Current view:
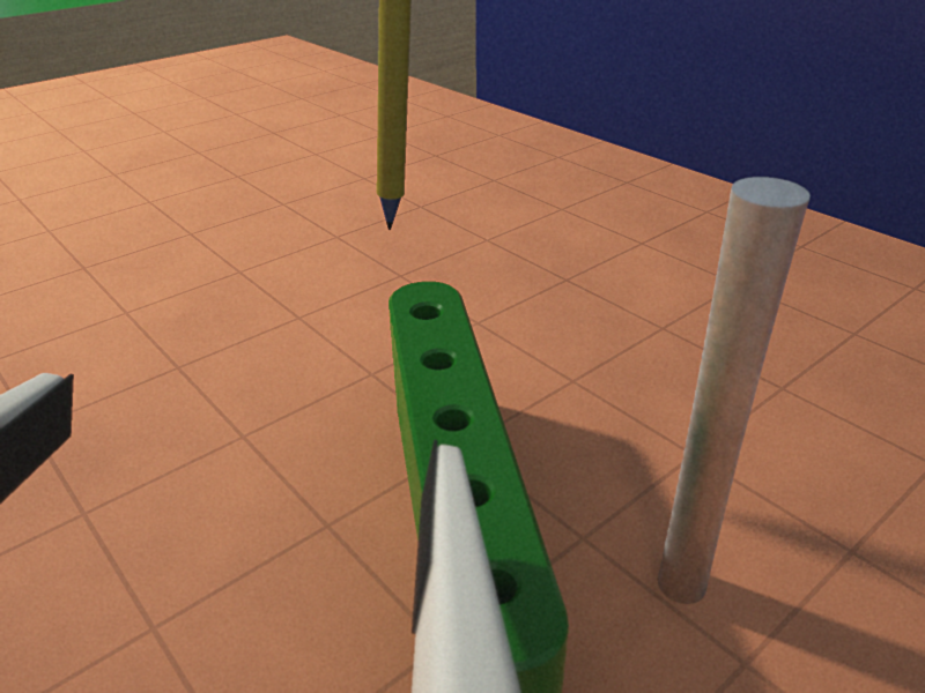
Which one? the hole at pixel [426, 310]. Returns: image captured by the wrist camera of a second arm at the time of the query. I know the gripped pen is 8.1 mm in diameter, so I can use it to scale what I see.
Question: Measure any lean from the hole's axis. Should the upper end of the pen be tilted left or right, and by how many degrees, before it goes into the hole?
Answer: Left, 5 degrees

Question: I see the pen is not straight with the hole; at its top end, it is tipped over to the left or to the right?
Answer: It is tipped to the right.
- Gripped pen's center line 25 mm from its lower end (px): (391, 148)
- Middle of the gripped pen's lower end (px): (389, 229)
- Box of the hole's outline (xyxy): [412, 303, 440, 318]
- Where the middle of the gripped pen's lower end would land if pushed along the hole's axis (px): (395, 303)
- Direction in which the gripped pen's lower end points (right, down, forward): [-0.08, 0.81, 0.58]

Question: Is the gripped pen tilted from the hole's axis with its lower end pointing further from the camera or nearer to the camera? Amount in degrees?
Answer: 1° further
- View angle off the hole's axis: 58°

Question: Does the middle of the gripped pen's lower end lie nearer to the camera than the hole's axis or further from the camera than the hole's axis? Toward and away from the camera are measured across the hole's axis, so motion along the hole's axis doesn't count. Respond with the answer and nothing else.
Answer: Further

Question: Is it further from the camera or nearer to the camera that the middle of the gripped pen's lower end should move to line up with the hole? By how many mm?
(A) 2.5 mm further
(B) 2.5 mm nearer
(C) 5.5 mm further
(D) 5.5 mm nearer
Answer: D
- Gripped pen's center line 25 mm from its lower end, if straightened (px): (383, 148)
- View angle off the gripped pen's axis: 63°
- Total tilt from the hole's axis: 5°
